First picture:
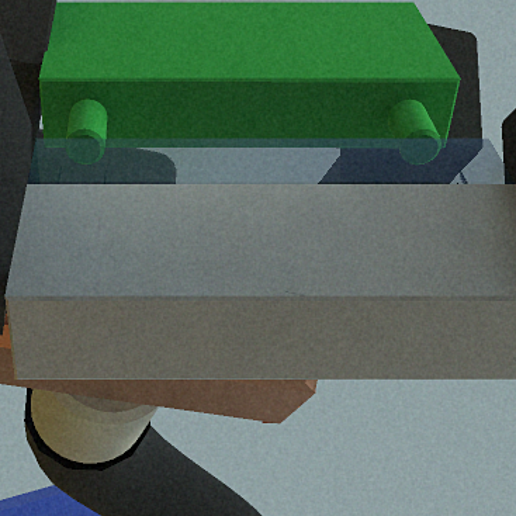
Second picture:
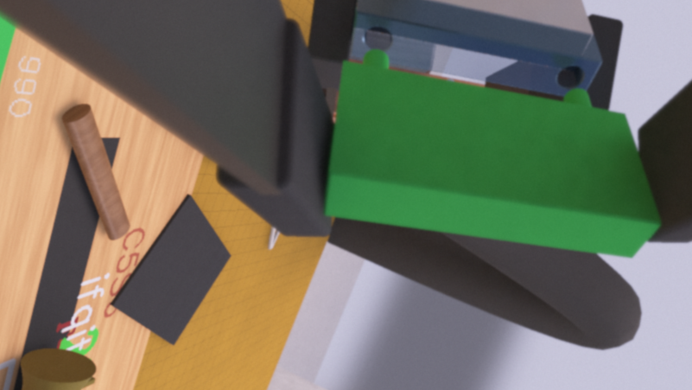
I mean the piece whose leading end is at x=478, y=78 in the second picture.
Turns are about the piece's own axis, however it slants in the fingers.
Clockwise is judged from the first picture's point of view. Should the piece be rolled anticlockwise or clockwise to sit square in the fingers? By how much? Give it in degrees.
clockwise, 11.6°

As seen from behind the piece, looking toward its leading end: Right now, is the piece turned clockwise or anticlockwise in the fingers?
clockwise

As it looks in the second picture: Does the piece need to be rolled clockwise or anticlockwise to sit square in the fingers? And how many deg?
anticlockwise, 11.6°
